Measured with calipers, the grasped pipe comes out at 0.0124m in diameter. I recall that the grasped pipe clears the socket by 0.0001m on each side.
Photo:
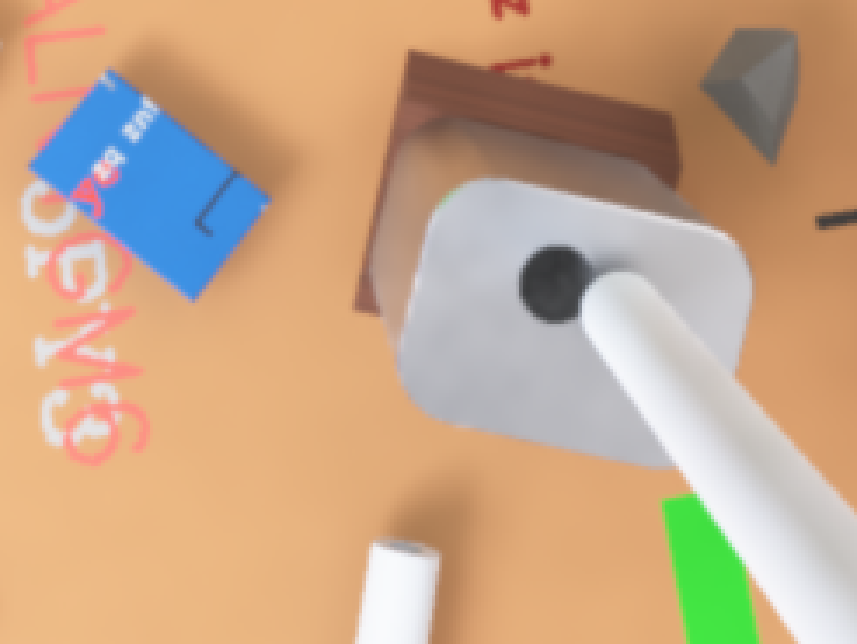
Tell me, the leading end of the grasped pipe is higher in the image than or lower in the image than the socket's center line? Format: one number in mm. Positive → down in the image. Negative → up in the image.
3.3
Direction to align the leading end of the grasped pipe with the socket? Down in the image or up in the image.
up
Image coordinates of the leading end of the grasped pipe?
[620, 310]
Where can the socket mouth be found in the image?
[557, 284]
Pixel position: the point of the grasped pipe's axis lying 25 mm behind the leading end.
[668, 372]
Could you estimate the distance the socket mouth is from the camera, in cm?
23.4 cm
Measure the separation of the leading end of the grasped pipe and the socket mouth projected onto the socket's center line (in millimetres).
3.4
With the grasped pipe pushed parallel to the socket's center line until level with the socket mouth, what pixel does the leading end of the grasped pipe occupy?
[614, 303]
